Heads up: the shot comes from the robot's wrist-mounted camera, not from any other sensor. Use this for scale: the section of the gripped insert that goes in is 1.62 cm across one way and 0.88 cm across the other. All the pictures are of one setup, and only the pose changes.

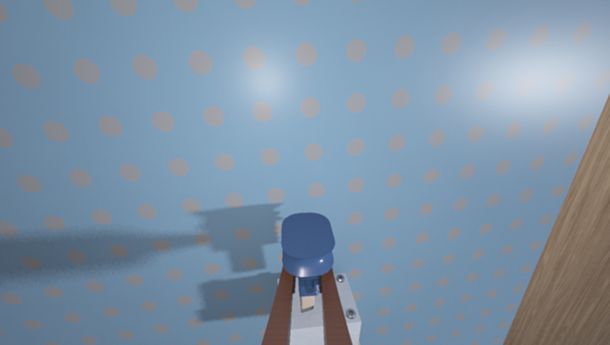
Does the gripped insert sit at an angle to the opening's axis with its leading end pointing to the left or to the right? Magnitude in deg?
0°

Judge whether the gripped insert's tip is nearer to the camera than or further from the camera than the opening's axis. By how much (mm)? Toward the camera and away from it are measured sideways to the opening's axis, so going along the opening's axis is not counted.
Nearer, 3 mm

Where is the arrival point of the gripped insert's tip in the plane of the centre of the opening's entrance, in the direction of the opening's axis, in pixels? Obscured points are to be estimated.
[306, 305]

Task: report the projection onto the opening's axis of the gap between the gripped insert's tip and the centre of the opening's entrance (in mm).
7 mm

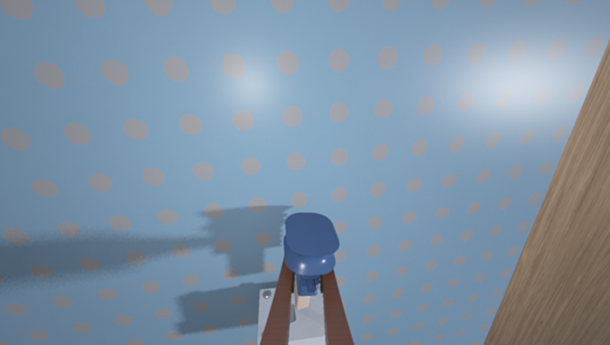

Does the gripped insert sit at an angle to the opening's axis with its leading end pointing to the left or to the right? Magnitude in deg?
Left, 5°

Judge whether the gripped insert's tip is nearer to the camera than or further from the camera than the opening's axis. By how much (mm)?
Further, 1 mm

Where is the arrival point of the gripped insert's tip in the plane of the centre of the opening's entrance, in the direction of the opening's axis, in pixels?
[300, 311]

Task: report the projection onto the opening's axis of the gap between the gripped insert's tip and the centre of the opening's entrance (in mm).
12 mm

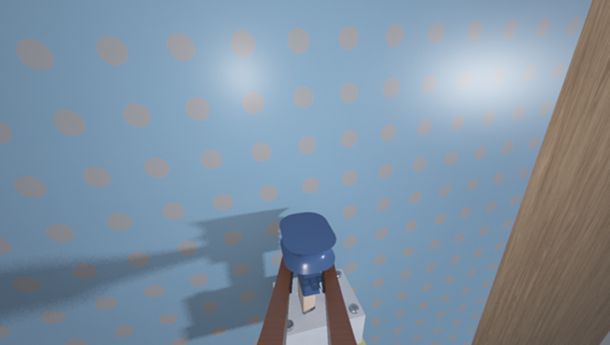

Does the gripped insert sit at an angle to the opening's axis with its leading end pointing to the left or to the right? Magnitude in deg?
0°

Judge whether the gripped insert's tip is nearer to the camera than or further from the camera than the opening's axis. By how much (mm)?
0 mm

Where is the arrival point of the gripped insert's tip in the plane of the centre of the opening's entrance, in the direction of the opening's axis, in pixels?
[306, 301]

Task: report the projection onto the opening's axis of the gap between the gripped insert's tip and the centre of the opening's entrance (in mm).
1 mm
